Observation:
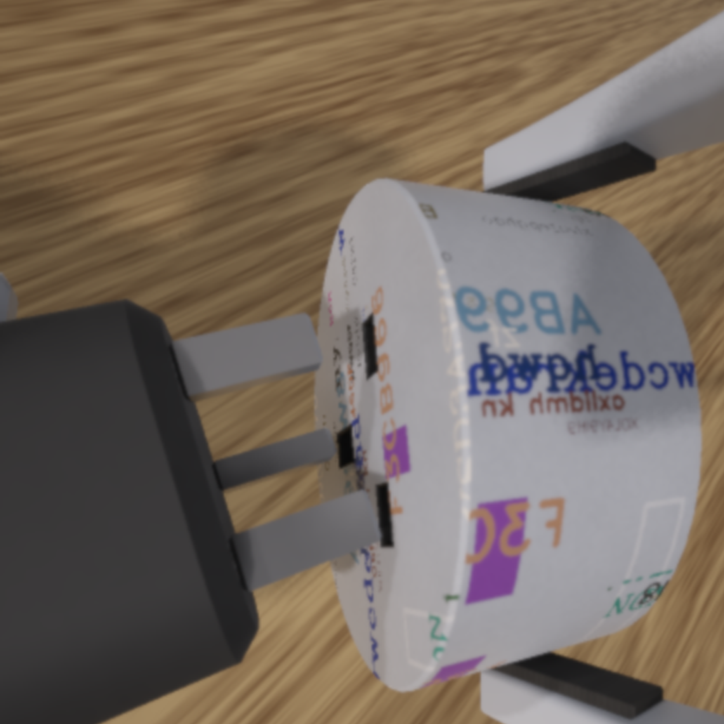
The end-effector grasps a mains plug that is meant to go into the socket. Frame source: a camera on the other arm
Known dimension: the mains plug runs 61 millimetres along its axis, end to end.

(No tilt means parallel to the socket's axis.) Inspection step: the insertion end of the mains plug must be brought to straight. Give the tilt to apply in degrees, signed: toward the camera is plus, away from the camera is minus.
-6°
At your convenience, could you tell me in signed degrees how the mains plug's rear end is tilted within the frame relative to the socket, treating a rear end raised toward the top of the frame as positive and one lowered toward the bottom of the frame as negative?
-14°
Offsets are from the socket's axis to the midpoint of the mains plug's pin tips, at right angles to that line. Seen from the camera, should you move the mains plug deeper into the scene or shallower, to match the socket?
Deeper
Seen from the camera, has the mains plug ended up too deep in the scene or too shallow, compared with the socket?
Too shallow
